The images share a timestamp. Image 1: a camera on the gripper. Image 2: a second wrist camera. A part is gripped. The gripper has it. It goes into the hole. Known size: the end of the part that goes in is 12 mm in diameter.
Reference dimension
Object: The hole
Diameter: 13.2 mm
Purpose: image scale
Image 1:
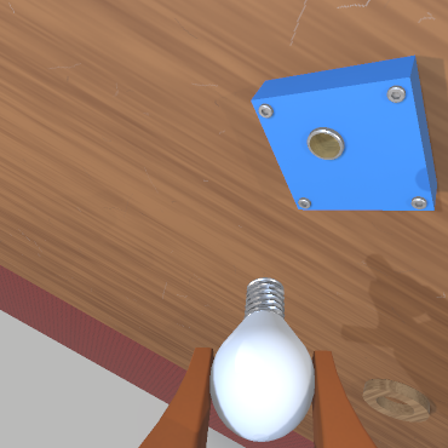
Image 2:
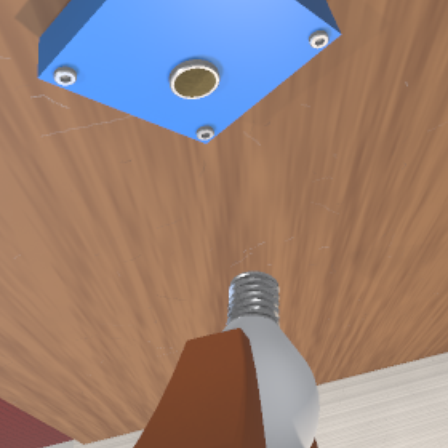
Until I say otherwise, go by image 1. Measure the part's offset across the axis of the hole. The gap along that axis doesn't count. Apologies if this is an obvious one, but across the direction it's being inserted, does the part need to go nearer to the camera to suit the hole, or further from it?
nearer

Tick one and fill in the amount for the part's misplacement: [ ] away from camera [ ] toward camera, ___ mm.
Away from camera, 4.4 mm

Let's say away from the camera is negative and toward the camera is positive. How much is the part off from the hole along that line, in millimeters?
-4.4 mm

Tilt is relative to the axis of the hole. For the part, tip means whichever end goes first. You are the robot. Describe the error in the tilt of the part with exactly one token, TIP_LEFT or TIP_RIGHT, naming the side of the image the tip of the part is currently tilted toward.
TIP_LEFT

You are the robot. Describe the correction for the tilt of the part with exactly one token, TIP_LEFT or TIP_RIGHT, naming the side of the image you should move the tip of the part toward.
TIP_RIGHT

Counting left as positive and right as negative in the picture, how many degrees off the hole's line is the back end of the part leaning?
-18°

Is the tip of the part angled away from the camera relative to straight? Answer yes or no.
yes

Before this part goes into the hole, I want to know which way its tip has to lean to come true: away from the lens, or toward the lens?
Toward the lens

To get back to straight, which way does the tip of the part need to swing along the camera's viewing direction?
Toward the camera
